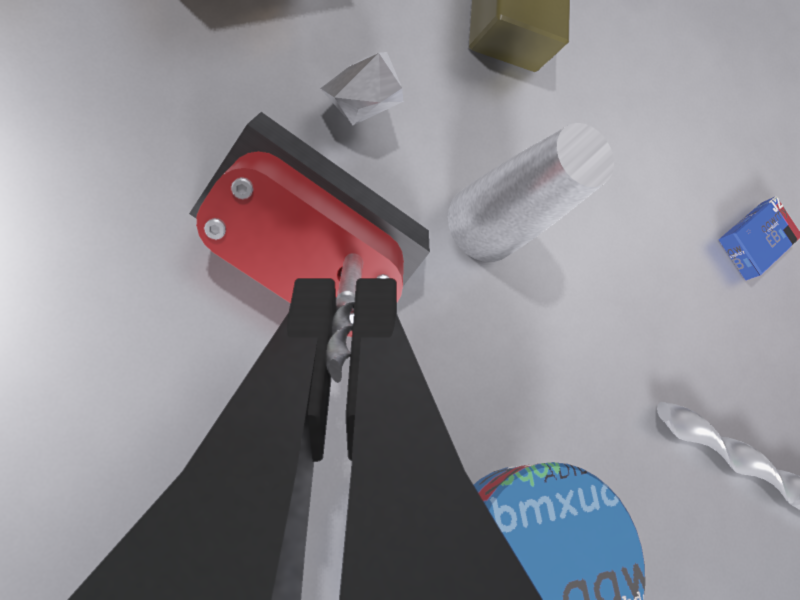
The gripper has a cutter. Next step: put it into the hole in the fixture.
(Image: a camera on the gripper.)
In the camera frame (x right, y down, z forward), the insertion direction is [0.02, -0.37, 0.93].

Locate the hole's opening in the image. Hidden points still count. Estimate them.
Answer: (347, 275)
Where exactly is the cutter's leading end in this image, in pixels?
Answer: (353, 262)
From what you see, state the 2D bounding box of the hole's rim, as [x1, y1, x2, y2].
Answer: [337, 265, 357, 285]
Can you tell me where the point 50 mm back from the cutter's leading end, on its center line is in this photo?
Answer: (337, 359)
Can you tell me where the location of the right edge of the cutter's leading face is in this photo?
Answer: (361, 263)
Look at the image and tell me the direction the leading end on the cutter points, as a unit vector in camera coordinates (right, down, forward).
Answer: [0.00, -0.37, 0.93]
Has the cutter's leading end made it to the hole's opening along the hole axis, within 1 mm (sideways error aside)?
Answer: Yes
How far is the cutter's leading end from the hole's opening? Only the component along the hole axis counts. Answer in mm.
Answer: 0 mm
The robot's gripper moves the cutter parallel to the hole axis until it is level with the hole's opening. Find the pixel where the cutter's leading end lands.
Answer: (353, 261)
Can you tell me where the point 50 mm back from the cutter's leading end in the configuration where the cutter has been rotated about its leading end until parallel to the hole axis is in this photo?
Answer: (332, 359)
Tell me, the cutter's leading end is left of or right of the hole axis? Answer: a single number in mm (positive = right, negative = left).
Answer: 1
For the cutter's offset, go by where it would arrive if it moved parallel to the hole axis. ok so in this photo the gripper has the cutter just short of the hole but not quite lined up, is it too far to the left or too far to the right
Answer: too far to the right
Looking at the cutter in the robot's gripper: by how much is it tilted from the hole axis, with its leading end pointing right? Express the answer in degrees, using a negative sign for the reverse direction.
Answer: -1.0
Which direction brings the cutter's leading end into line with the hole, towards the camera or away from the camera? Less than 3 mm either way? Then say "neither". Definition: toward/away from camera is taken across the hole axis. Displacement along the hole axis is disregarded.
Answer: Away
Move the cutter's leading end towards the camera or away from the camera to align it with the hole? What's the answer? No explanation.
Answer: Away
